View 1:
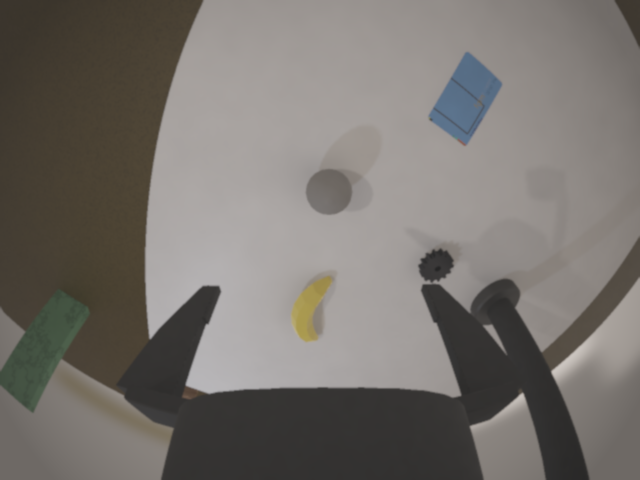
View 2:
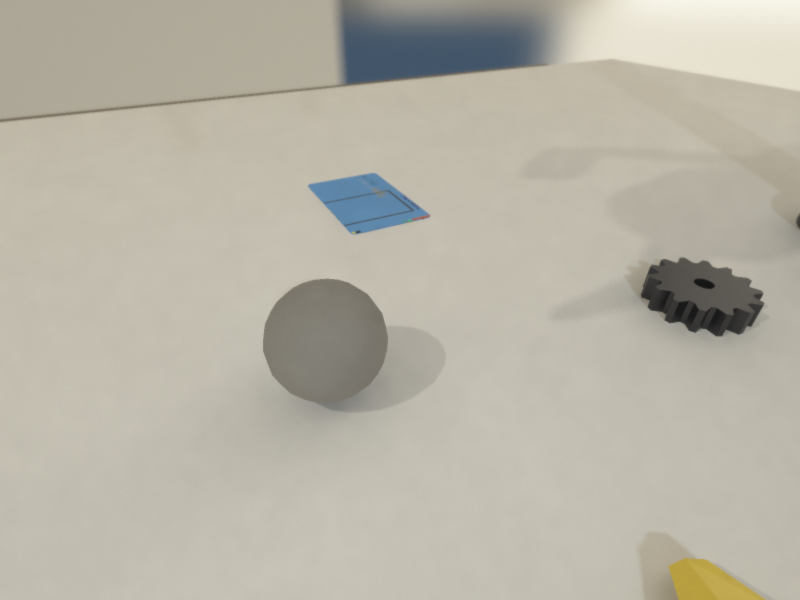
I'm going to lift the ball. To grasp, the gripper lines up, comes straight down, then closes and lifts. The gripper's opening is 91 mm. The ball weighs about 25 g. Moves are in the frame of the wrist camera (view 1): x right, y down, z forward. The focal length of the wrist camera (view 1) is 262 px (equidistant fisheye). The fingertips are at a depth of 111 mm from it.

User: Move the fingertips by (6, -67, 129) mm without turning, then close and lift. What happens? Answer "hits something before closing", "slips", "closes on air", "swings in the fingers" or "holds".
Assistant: holds

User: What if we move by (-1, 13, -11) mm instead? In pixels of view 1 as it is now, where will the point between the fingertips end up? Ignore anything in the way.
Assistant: (318, 327)

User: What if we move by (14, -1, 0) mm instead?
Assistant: (352, 287)

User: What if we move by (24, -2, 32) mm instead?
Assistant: (363, 274)

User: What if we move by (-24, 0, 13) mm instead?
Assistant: (272, 284)

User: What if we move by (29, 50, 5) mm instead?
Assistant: (379, 381)

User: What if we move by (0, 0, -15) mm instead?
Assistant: (321, 297)

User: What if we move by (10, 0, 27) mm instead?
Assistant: (338, 280)

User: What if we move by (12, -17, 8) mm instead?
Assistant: (346, 249)
